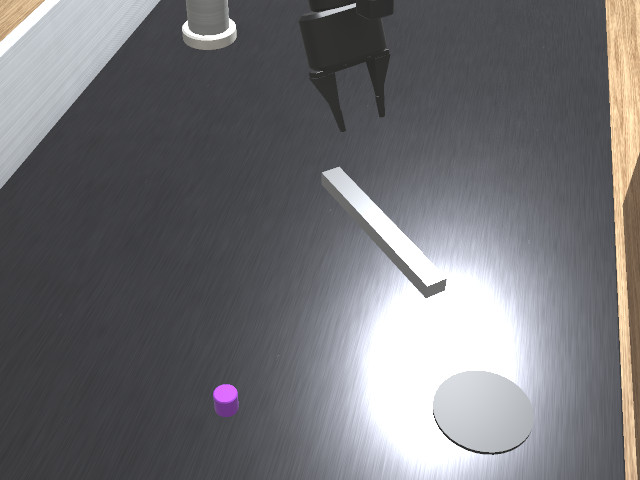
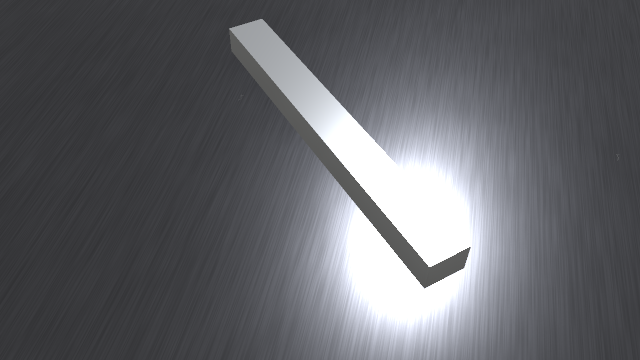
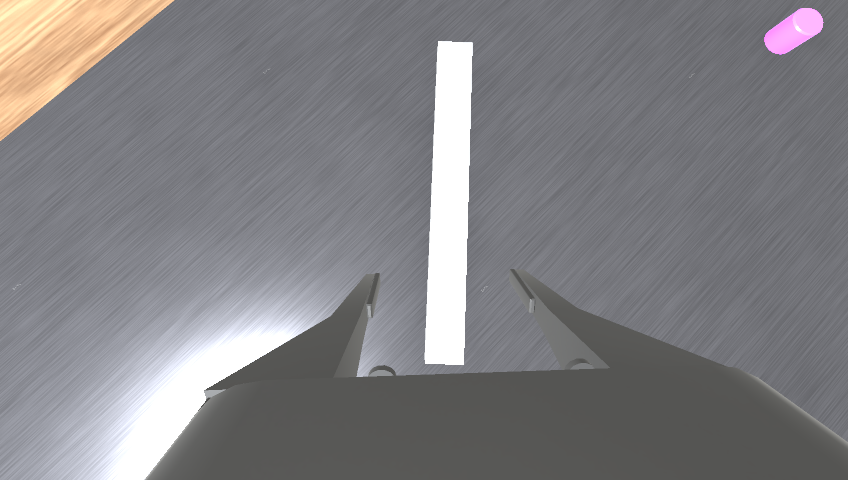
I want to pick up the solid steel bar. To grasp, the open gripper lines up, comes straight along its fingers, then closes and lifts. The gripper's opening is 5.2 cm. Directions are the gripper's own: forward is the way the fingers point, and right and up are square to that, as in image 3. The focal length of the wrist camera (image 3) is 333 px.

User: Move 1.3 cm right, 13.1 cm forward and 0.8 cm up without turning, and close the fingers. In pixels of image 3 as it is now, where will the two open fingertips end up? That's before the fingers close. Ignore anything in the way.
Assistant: (413, 197) and (481, 195)

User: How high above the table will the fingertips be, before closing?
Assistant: 0.7 cm

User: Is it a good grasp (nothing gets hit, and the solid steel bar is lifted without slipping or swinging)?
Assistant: Yes
